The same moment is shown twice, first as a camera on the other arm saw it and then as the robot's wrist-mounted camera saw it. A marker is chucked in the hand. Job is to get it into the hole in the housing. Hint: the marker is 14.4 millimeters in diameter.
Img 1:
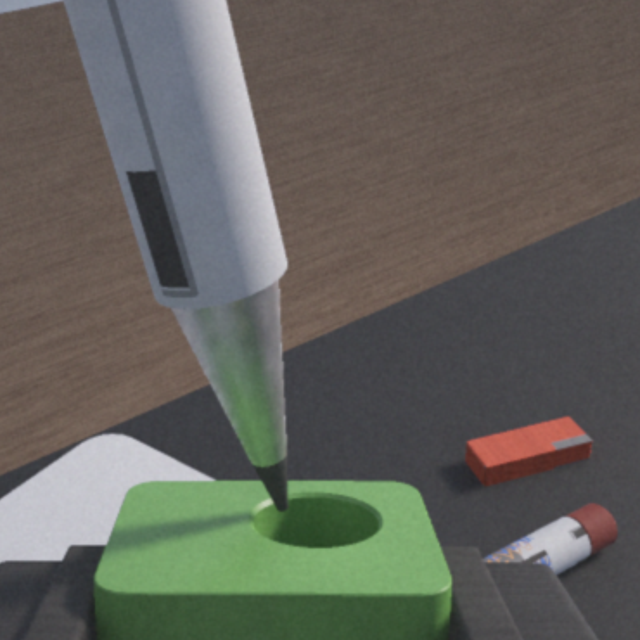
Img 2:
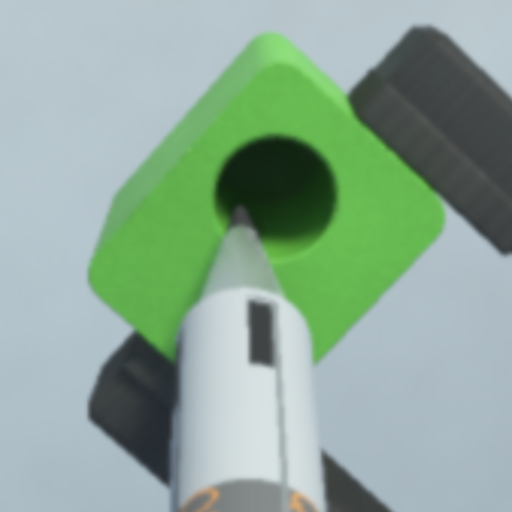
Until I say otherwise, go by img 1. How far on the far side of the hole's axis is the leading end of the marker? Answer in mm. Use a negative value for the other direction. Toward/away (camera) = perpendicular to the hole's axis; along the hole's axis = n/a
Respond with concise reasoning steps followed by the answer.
Leading end at (282, 507), hole at (315, 518)
Gap along the axis ≈ 0.4 mm
Pushed straight in, it lands at (282, 510)
Its miss has a component of 7.0 px further from the camera
Scale that way ≈ 3.49 px/mm
Offset = 7.0 / 3.49 = 2.0 mm
Answer: 2.0

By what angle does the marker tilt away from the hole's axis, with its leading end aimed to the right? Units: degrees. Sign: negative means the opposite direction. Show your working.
Leading end at (282, 507)
50 mm back along its center line: (170, 92)
If it were straight, that would be at (285, 70)
The difference has a component of 107.0 px to the left
At about 9.88 px/mm, that's 107.0 / 9.88 = 10.8 mm
Its rear end leans asin(10.8 / 50) = 12° that way, so its leading end points to the right
Answer: 12

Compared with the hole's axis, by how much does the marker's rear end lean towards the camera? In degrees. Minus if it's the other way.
13

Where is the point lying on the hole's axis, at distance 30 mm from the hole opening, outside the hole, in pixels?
(319, 264)

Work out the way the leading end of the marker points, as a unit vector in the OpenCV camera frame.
[0.22, 0.87, 0.45]

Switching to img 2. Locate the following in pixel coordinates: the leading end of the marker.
(240, 211)

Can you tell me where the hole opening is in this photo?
(274, 199)

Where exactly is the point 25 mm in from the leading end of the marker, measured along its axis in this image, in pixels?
(242, 320)

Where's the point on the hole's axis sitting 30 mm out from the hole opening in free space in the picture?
(283, 249)

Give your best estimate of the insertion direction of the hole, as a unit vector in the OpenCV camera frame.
[0.01, -0.31, 0.95]

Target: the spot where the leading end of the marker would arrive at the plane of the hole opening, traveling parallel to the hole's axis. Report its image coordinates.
(240, 211)

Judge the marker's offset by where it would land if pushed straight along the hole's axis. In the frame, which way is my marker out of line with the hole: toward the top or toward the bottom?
bottom

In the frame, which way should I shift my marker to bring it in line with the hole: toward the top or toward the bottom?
top
